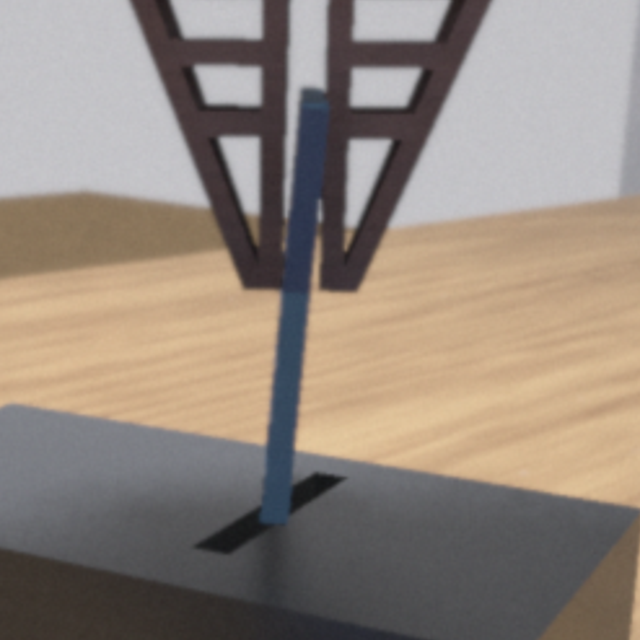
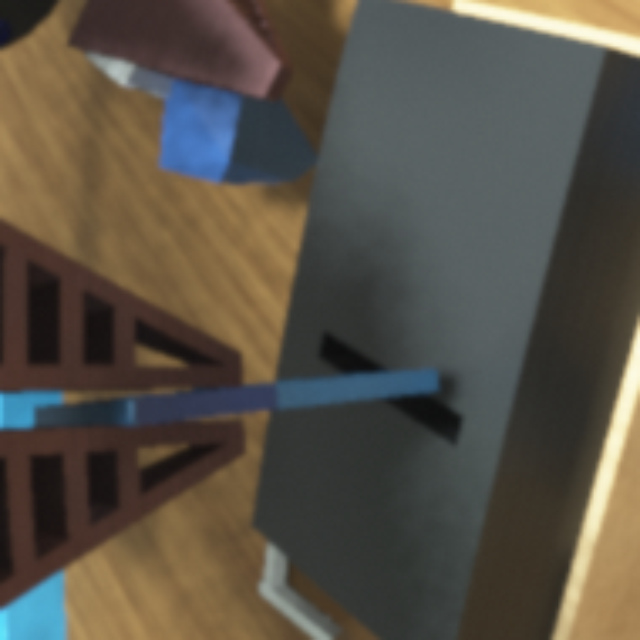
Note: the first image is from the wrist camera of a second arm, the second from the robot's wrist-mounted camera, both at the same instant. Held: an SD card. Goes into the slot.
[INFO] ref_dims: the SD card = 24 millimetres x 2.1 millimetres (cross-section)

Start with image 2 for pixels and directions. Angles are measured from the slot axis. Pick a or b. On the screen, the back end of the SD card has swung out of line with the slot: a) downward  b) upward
a

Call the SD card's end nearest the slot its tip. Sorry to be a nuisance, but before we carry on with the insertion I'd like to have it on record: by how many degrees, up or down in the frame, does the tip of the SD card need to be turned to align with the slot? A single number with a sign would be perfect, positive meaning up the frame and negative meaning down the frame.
-3°

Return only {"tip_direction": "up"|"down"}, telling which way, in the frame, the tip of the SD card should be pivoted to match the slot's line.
{"tip_direction": "down"}

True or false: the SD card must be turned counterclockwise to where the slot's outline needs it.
False

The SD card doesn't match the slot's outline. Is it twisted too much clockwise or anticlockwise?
anticlockwise

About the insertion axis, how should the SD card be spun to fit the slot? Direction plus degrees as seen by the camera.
CW 24°
